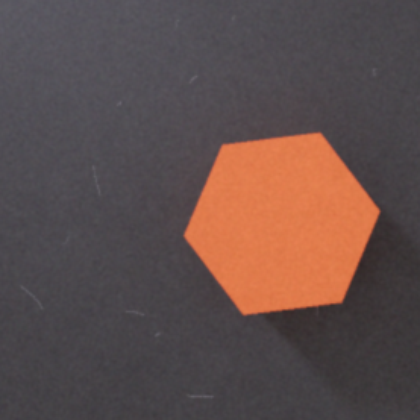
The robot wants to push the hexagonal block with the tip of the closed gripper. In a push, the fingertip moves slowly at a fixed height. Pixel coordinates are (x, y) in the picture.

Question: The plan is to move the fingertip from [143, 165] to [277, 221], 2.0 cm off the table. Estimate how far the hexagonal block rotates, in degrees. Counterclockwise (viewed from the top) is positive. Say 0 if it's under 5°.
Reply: 0
